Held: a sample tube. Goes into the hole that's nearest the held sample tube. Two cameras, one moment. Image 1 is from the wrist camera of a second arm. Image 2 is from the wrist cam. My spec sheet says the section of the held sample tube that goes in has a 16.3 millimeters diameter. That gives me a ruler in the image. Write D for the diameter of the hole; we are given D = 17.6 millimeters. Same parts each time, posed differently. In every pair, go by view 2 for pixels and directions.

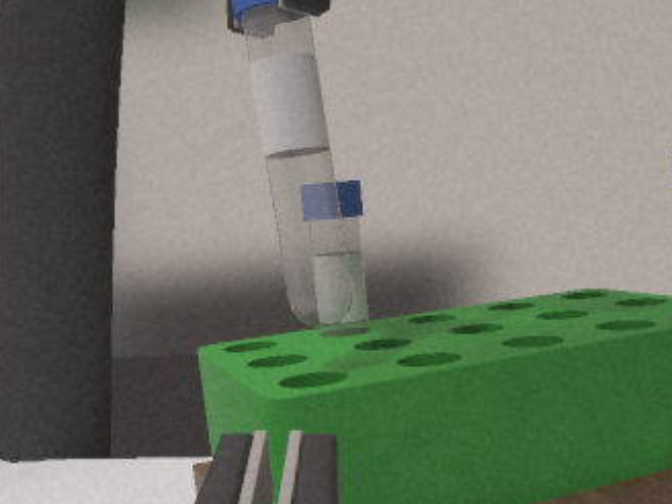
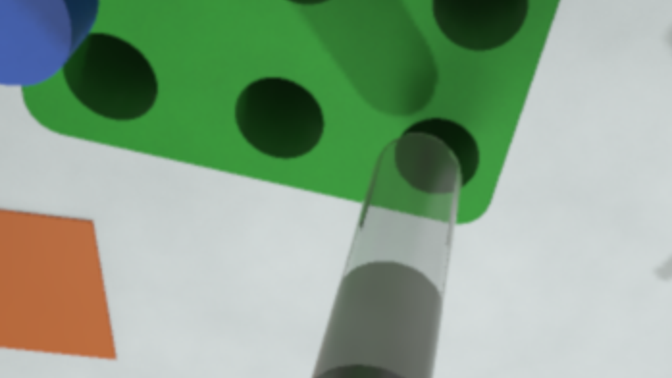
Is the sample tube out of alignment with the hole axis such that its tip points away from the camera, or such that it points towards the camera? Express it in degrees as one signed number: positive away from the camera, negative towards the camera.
-1
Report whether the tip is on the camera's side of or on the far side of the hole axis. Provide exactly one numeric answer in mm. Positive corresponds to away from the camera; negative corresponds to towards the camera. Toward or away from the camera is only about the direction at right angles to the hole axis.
-6.8
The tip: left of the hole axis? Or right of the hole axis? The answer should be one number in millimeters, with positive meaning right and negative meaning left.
-3.0

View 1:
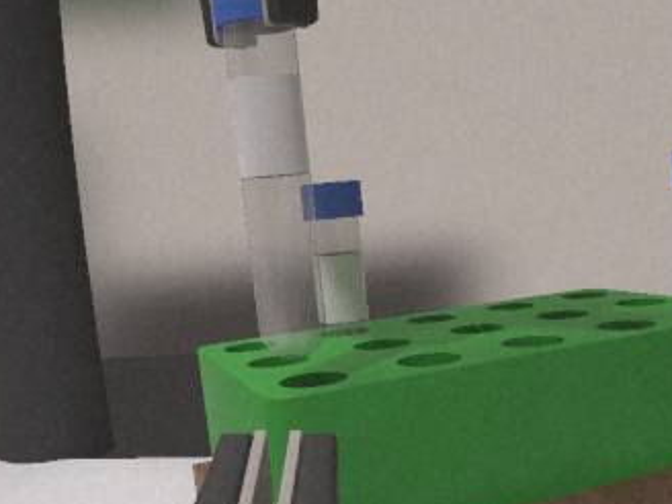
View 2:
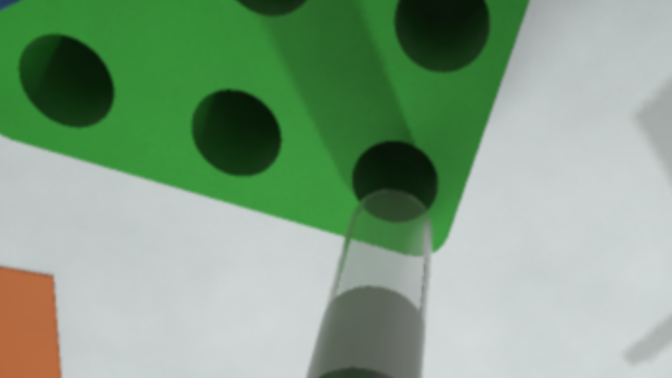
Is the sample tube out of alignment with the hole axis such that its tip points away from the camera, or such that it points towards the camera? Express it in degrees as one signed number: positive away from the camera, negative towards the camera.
0
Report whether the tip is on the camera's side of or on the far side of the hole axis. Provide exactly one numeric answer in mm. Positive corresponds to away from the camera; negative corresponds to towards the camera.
4.1
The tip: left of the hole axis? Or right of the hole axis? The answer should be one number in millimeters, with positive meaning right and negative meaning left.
0.8

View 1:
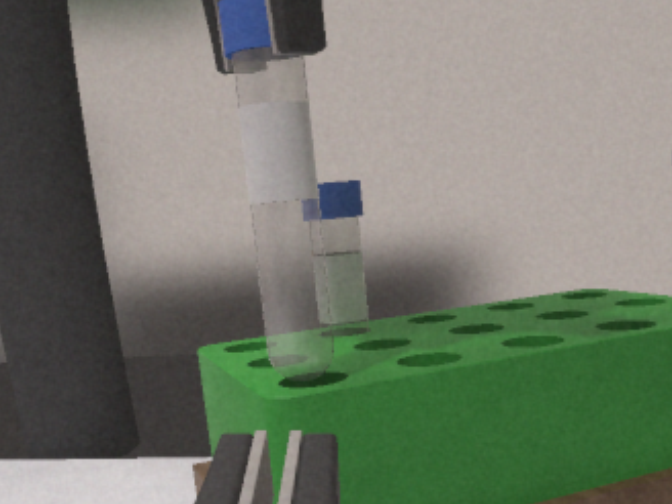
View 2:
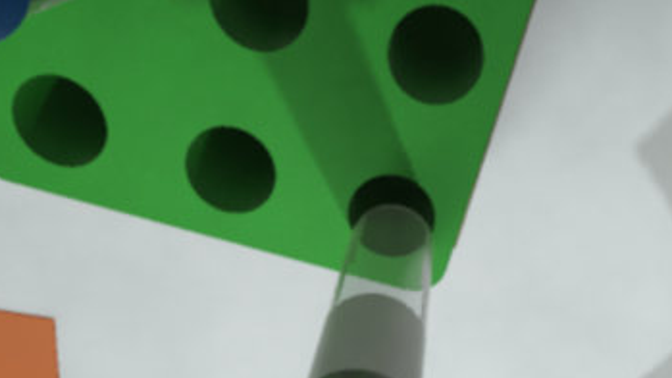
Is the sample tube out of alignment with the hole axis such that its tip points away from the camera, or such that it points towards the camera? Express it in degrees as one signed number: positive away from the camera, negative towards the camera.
0
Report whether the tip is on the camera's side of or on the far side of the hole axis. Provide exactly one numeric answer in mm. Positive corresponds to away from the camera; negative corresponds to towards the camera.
2.7
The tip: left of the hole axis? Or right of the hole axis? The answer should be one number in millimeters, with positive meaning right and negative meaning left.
1.2

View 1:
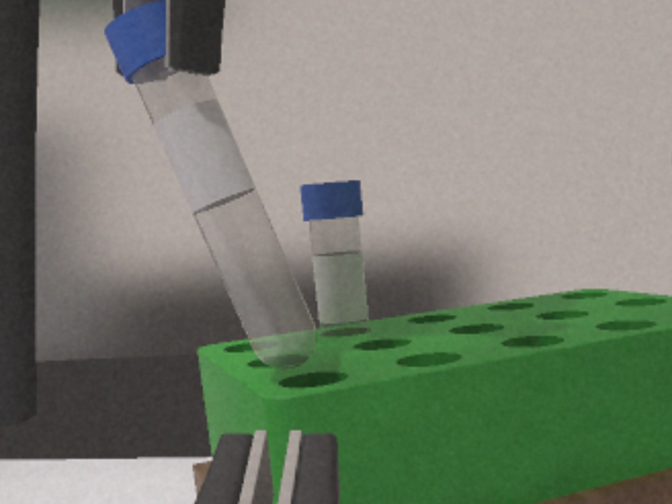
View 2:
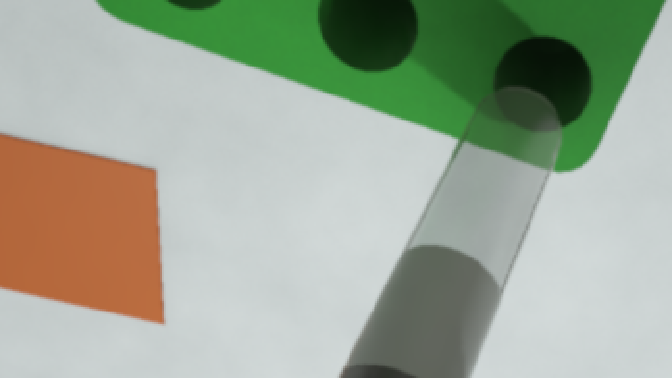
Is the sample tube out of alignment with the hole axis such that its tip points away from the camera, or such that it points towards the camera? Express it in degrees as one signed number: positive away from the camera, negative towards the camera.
-13
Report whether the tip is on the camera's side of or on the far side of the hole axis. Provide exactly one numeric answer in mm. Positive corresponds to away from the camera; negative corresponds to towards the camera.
2.9
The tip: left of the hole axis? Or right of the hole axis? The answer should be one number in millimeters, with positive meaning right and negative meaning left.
-2.3

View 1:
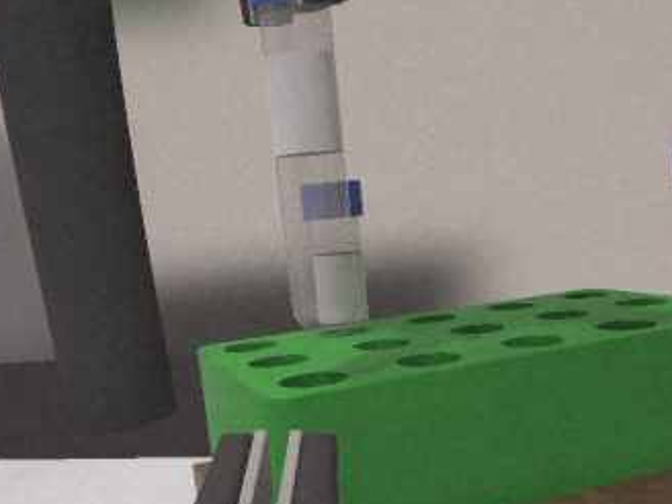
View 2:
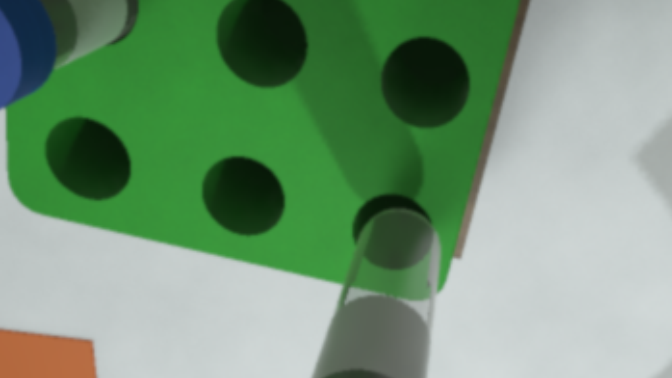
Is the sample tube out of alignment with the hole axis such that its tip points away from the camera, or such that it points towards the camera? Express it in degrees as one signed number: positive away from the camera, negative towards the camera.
0
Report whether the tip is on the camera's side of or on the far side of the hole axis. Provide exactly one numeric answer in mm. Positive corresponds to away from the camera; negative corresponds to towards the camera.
-4.6
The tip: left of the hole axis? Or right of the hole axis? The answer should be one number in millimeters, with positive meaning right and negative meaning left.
2.1

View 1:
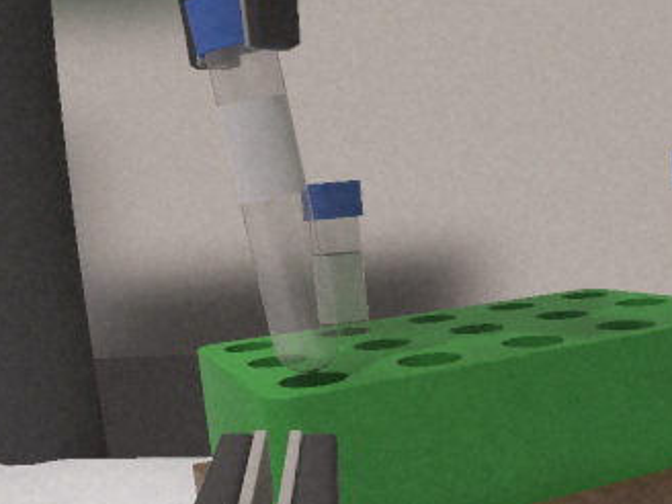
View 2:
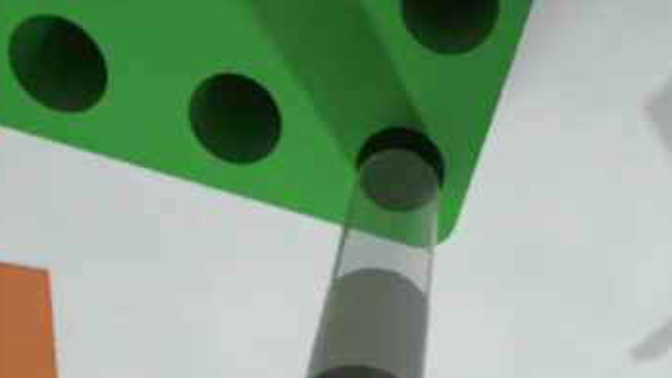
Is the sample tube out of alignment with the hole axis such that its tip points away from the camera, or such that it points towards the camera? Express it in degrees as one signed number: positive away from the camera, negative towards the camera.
-7
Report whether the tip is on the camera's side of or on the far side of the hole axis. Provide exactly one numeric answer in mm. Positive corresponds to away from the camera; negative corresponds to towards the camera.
-0.3
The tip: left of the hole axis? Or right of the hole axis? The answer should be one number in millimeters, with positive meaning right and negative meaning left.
-0.1
